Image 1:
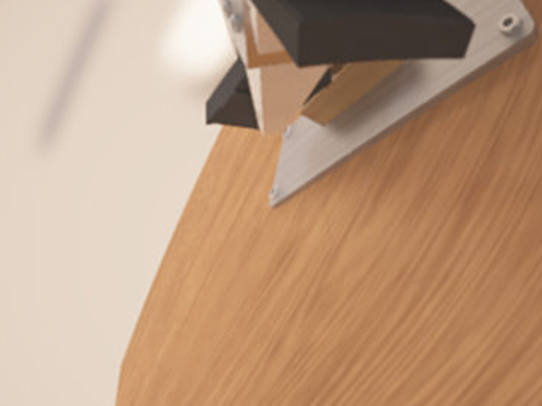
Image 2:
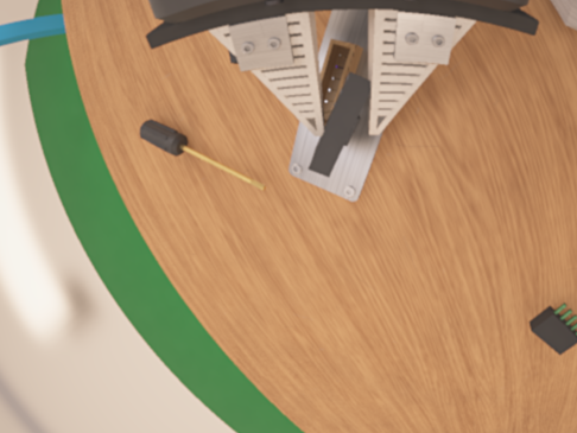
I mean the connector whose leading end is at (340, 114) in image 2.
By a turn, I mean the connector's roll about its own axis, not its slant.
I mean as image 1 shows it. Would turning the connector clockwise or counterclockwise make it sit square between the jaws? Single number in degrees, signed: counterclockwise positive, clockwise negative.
26
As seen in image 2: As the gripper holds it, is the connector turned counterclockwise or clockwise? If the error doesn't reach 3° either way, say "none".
Clockwise
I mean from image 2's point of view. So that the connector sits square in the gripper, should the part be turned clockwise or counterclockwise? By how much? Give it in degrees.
Counterclockwise, 26°
